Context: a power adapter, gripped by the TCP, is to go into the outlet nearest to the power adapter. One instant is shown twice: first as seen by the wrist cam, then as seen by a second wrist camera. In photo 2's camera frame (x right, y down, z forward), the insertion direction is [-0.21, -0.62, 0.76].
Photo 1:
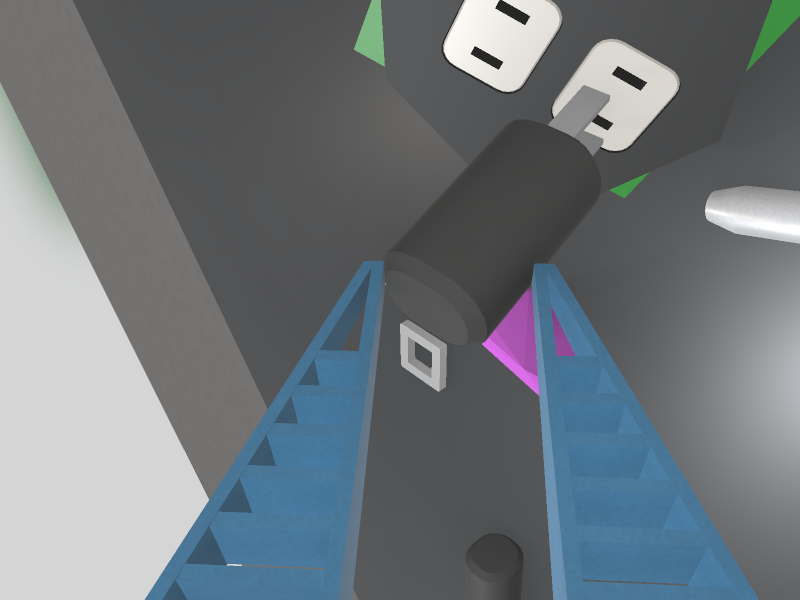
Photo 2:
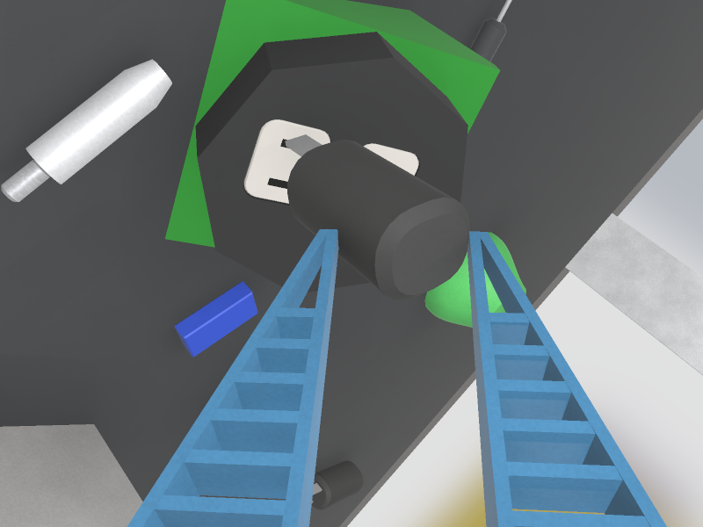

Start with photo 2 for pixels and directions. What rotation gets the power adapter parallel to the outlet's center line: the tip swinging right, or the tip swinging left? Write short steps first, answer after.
Tip at [298, 161]
50 mm back along its center line: [401, 234]
If it were straight, that would be at [331, 276]
The difference has a component of 79.0 px right
At about 4.56 px/mm, that's 79.0 / 4.56 = 17.3 mm
Its tail end leans asin(17.3 / 50) = 20° that way, so its tip points left
Final answer: right
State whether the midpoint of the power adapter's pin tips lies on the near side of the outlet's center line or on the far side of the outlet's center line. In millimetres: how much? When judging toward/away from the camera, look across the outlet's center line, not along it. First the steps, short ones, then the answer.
Photo 2: tip at [298, 161], outlet at [287, 165]
Photo 1: tip at [594, 114], outlet at [612, 99]
Let g be the gap along the axis, d the offset away from photo 2's camera, and s the offset to the right in photo 2
s ≈ 3.3 mm
In photo 2 it looks -0.3 mm out along the axis: 0.52 g + 0.86 d - 0.01 s = -0.3
In photo 1 it looks 3.8 mm out along the axis: 0.58 g - 0.8 d + 0.16 s = 3.8
Solving: g = 2.8 mm, d = -2.0 mm
Final answer: 2.0 mm to the near side
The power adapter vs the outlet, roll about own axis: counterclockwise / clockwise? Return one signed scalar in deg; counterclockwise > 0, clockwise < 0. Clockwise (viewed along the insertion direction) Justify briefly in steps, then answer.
Across its tip, its midline runs from [288, 164] to [308, 157]
Matched to the outlet, that would run from [288, 160] to [308, 162]
So it's rolled about 24° counterclockwise
Final answer: 24
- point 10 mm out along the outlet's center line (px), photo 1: [604, 127]
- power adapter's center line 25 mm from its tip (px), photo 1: [531, 187]
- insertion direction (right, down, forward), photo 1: [0.33, -0.74, 0.58]
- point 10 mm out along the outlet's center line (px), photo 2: [292, 183]
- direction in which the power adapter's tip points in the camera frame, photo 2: [-0.52, -0.43, 0.74]
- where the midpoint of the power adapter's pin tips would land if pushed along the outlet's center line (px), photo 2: [297, 156]
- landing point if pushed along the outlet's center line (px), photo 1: [597, 106]
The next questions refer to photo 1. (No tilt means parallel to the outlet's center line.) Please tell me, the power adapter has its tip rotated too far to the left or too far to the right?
Too far to the right.
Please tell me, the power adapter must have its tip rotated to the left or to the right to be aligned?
To the left.
